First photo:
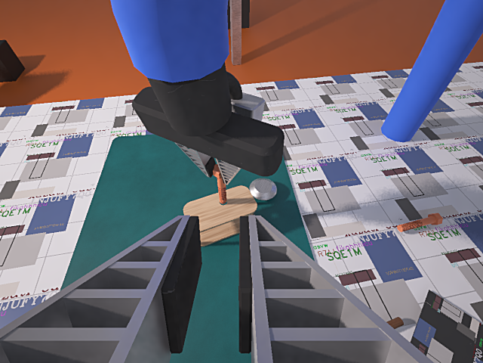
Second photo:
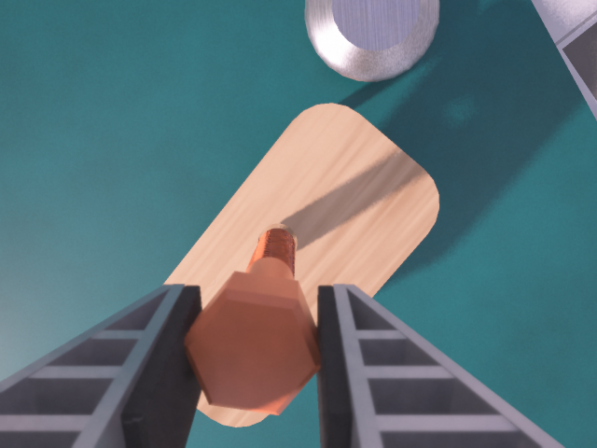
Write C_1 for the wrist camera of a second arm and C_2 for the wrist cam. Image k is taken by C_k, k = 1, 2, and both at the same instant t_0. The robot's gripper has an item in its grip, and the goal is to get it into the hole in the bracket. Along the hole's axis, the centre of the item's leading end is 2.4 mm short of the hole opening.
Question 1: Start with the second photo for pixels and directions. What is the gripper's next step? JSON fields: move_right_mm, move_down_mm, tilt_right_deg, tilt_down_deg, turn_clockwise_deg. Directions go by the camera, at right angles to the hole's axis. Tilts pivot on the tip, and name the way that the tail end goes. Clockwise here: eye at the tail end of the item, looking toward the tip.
{"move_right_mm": 0.1, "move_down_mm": -0.2, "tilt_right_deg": 0, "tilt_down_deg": 0, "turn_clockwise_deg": 0}
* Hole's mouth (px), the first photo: (223, 201)
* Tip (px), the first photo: (223, 200)
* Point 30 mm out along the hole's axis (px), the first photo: (222, 188)
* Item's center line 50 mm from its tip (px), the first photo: (221, 176)
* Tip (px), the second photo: (277, 245)
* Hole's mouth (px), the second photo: (277, 242)
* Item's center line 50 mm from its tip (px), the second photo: (262, 312)
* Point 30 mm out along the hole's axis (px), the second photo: (270, 272)
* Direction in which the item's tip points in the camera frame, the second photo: [0.00, -0.16, 0.99]
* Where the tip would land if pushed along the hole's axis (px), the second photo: (277, 243)
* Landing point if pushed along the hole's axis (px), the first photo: (223, 201)
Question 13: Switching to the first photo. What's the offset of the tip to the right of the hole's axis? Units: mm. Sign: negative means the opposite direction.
-0.2
